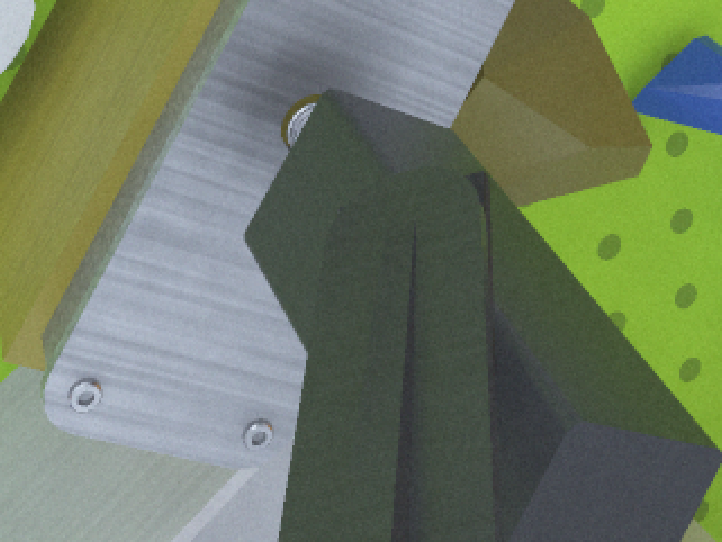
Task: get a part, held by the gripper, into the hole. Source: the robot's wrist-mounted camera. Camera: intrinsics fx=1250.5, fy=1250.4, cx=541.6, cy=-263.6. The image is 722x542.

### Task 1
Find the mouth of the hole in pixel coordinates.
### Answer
(312, 125)
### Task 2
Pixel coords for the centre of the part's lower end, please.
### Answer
(313, 127)
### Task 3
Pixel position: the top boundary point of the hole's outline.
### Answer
(312, 94)
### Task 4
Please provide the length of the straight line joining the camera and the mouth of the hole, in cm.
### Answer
18.4 cm
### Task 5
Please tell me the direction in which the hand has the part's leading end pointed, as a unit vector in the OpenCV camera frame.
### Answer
[-0.49, -0.22, 0.84]
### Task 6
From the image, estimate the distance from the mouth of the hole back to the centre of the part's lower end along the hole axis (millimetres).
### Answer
0.5 mm
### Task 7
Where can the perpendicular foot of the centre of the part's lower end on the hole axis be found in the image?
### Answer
(313, 126)
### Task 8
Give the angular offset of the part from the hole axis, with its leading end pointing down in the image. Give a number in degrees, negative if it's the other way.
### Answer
-6
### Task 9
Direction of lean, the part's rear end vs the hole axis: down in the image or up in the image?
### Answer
down
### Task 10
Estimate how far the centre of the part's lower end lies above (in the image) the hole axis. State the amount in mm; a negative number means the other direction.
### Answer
0.0
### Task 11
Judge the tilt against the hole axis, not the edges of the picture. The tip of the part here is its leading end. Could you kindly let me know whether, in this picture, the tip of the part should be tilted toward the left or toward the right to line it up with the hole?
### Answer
The tip should be tilted toward the right.
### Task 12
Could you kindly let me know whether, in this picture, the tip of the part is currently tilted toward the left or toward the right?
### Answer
The tip is tilted toward the left.
